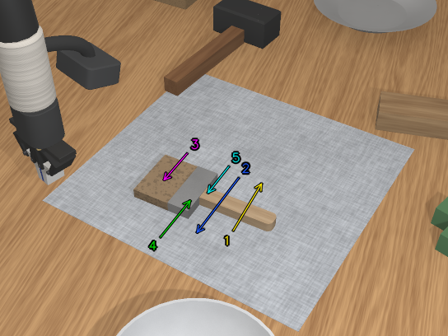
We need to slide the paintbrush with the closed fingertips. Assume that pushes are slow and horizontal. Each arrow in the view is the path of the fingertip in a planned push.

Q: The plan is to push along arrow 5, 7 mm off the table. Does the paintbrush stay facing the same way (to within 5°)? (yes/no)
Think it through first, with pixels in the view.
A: The push goes from [228, 166] to [208, 192].
In the view, it goes mostly down.
The center of mass is at [195, 192].
The push's line passes right of the center of mass.
Pushing down, right of the center of mass, turns it clockwise.
Answer: no
